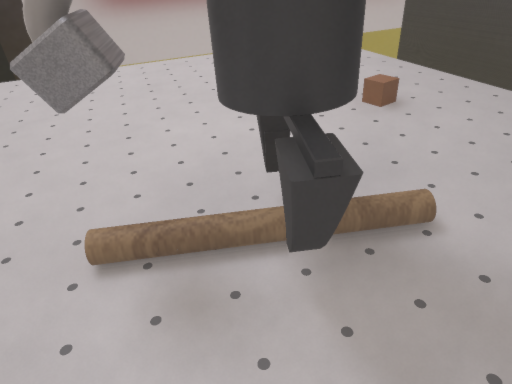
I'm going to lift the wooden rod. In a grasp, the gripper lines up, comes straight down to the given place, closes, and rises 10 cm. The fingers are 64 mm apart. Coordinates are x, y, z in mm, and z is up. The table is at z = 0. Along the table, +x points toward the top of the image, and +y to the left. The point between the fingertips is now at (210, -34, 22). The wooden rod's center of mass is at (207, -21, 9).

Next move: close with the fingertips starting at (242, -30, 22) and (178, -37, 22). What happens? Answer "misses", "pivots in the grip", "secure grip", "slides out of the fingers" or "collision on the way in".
misses
